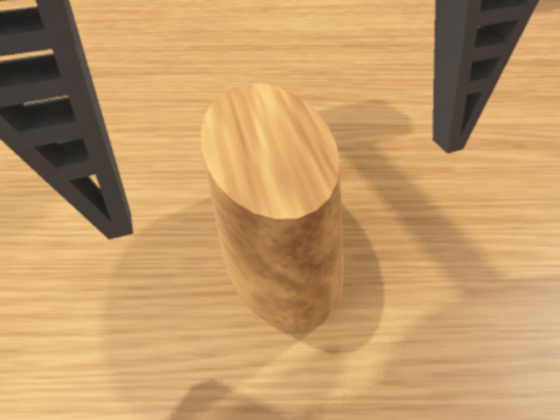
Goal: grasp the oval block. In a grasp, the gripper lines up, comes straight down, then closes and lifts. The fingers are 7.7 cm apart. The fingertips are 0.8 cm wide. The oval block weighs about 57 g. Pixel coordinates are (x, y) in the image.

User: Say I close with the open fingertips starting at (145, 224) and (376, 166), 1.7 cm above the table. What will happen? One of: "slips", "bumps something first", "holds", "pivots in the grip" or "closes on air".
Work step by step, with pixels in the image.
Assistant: Way in: clear.
The fingers overlap it by 2.3 cm from their tips.
Width at the pads: 3.7 cm
Once gripped, the pads press on it head-on.
Weight: about 57 g
Center of mass: (273, 192), 0.4 cm horizontally from the middle of where it's gripped
The pads can hold that.
Answer: holds
